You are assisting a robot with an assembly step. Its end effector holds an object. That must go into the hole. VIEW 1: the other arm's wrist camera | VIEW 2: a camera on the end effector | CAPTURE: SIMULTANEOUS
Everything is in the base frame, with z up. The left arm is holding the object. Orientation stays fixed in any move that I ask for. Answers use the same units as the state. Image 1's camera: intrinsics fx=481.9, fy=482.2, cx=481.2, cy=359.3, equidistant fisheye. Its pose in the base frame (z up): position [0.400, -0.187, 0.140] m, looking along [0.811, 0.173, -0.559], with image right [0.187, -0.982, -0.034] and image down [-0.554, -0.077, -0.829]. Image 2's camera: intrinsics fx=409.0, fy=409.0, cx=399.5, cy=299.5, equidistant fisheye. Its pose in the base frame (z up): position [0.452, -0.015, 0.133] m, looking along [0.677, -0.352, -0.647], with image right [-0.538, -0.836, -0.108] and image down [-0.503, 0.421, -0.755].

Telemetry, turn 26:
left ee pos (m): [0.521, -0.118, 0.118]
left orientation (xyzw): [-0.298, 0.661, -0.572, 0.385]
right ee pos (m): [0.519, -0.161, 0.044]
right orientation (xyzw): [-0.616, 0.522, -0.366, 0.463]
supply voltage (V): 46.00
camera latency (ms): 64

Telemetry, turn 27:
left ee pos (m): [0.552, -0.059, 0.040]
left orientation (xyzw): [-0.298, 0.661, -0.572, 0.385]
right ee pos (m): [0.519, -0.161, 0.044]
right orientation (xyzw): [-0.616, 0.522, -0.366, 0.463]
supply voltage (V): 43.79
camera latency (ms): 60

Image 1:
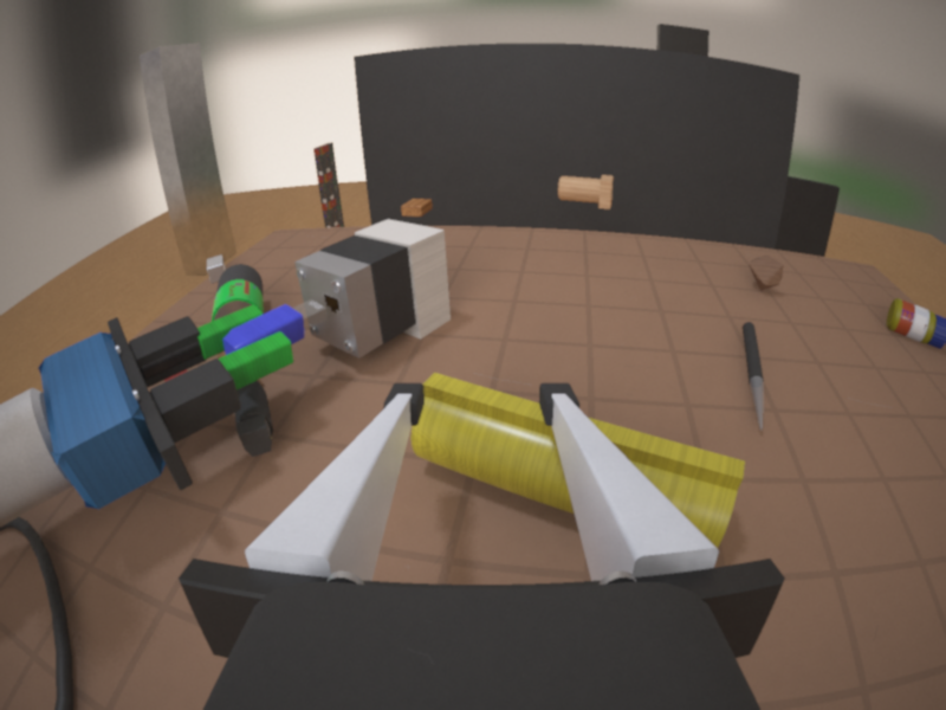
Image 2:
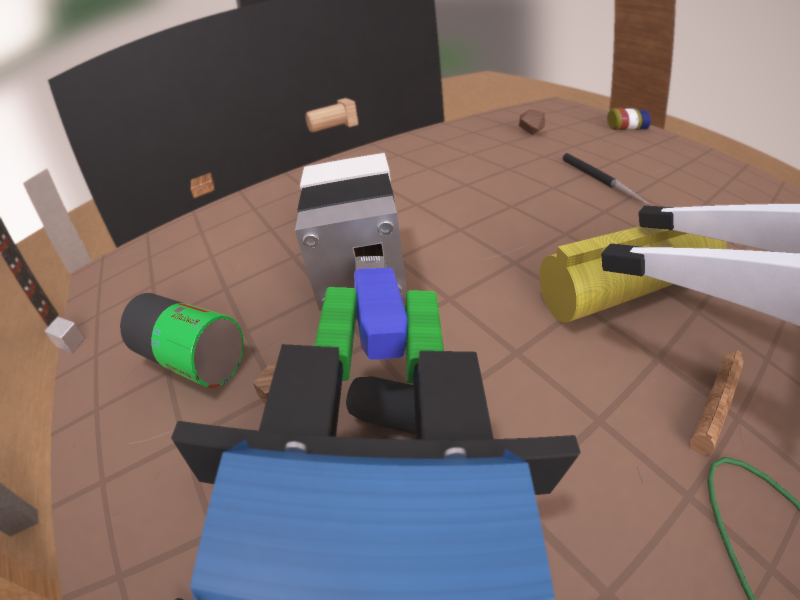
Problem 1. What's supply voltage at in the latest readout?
43.79 V
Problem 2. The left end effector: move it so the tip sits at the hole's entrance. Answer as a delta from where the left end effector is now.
[0.007, -0.004, 0.000]
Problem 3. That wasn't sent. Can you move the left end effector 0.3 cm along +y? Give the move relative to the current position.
[0.000, 0.003, 0.000]
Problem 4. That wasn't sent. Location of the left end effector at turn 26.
[0.521, -0.118, 0.118]
